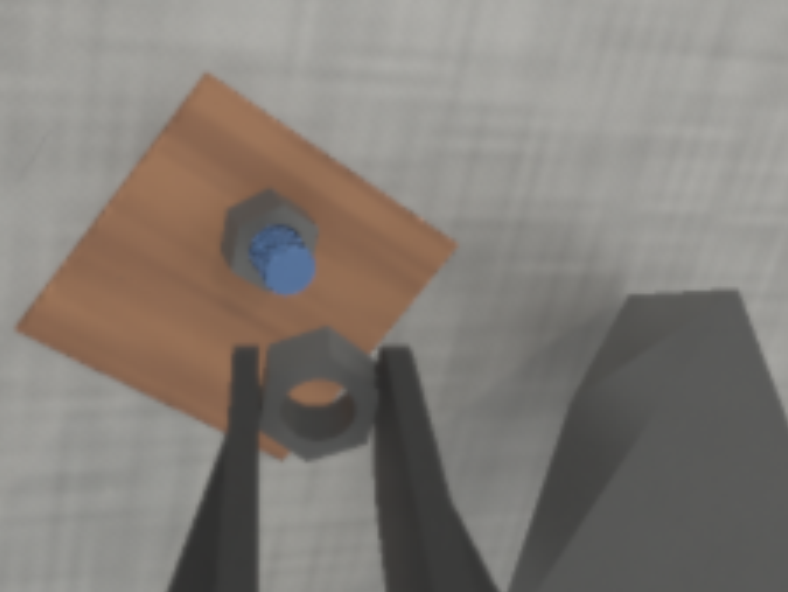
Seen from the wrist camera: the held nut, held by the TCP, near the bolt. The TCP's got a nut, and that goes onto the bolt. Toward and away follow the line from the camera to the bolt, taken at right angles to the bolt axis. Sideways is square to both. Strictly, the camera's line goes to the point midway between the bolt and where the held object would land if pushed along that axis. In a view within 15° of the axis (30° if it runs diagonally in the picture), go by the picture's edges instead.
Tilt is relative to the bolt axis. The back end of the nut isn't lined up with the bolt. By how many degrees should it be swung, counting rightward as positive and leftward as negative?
+15.2°

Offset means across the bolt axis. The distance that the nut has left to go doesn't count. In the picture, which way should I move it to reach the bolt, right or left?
right

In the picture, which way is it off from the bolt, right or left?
left

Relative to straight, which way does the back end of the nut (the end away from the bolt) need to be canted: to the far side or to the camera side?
Far side

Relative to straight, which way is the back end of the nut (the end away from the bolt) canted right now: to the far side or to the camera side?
Camera side

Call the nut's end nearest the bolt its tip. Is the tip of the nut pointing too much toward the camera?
No

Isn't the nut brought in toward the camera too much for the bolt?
Yes
